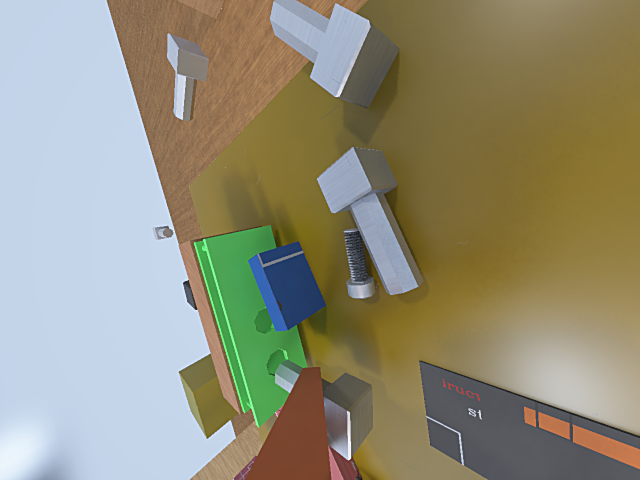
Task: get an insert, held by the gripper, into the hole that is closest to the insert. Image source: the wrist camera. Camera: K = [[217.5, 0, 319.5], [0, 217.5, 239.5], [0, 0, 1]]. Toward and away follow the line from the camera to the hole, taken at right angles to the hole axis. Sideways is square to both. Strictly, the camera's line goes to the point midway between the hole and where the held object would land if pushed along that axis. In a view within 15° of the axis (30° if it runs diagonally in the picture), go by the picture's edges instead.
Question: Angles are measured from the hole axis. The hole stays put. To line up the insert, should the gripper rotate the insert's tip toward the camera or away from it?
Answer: Rotate the tip 7° away from the camera.
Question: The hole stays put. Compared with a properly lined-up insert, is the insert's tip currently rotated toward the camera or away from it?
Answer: The tip is rotated 7° toward the camera.
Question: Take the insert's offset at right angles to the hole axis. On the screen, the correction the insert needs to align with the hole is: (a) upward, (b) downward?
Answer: (a) upward
